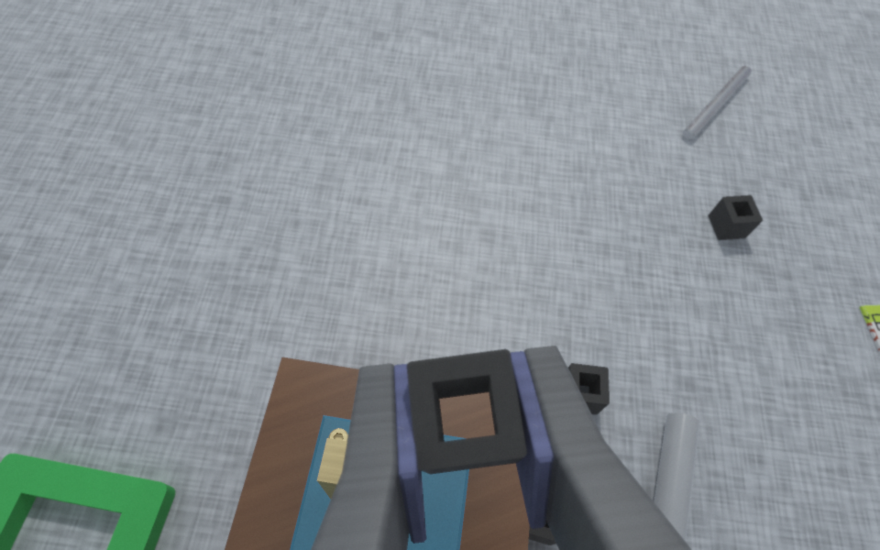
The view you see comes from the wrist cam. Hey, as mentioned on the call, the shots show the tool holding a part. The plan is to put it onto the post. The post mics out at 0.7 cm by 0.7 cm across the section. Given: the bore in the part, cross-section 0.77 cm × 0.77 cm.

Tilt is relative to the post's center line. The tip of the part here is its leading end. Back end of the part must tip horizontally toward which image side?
Right
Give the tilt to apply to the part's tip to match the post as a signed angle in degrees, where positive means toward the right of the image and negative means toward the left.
-7°
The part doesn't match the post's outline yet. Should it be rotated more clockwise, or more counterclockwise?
It should be rotated more clockwise.
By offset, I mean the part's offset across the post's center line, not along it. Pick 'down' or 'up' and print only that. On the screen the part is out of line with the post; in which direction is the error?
up
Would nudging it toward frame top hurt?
Yes
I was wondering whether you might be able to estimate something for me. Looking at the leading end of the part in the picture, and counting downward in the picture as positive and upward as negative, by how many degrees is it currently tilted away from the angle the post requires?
-8°
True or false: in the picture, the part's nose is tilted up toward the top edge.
True
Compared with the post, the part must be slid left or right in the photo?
Left
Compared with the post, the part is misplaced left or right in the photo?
Right
